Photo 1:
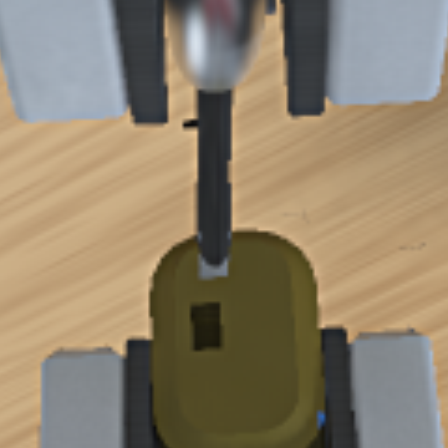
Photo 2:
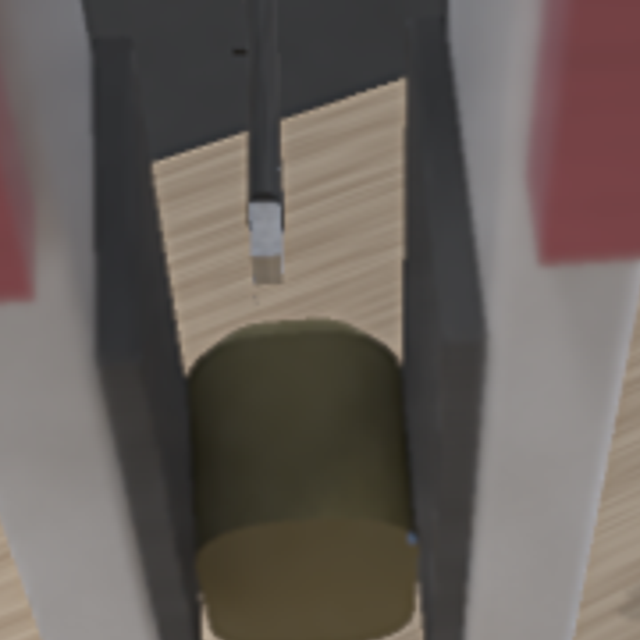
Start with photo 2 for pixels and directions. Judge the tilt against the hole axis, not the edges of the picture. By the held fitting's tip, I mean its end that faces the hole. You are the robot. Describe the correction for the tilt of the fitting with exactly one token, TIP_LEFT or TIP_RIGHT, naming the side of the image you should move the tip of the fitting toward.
TIP_RIGHT
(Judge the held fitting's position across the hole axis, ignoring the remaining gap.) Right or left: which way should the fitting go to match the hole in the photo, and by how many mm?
Left, 1.1 mm
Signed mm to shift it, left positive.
1.1 mm
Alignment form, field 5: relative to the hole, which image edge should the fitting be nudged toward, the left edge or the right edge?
Left edge
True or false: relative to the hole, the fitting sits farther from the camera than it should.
True
